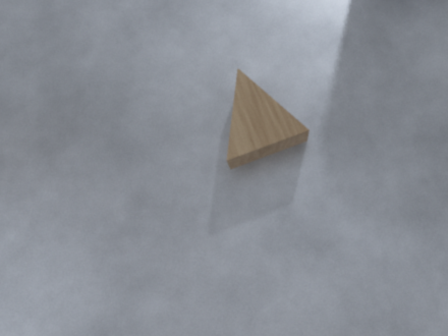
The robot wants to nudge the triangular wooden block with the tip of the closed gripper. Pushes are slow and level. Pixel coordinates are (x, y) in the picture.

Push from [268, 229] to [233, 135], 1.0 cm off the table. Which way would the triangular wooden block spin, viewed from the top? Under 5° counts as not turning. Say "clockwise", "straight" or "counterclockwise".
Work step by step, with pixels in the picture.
In the picture, it goes mostly up.
The center of mass is at [258, 124].
The push's line passes left of the center of mass.
Pushing up, left of the center of mass, turns it clockwise.
Answer: clockwise
